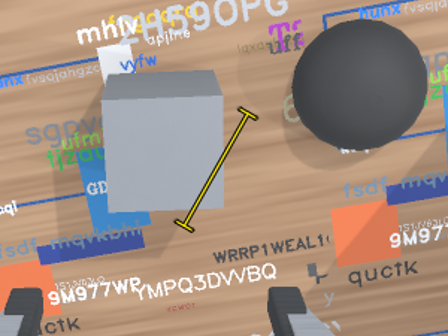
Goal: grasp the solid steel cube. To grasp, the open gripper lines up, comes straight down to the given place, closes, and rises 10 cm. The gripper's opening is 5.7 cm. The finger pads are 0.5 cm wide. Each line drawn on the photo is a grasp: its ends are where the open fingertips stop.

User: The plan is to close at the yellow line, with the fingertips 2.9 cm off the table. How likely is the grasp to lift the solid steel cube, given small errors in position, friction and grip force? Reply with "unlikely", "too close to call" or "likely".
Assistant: unlikely
